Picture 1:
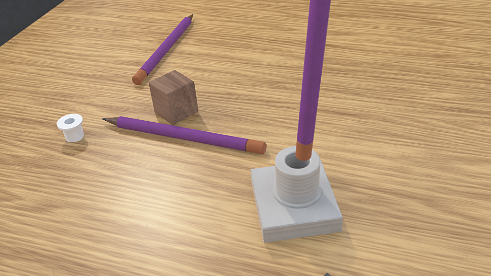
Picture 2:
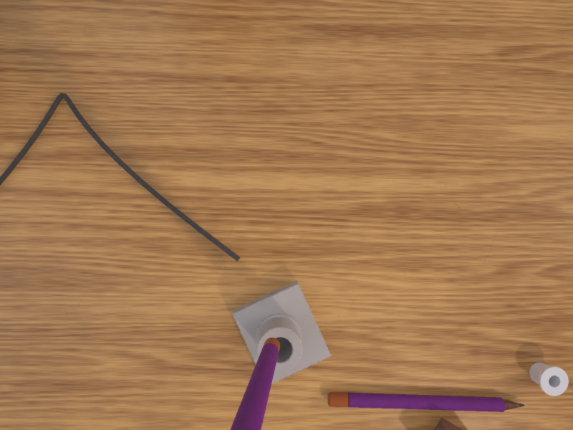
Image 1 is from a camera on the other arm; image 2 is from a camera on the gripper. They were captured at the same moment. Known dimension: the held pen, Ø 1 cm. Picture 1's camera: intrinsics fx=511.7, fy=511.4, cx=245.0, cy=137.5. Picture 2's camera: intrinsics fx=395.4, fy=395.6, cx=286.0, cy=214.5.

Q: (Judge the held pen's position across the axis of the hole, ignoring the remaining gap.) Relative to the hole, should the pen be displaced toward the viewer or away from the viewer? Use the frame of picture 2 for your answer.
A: Away from the viewer
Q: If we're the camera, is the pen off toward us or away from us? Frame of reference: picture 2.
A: toward us
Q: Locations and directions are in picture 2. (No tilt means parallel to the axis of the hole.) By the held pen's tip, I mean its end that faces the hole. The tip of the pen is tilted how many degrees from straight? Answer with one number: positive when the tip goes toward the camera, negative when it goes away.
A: -4°
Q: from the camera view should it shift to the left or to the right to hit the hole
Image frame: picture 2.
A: to the right
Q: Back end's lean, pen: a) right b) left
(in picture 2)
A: b
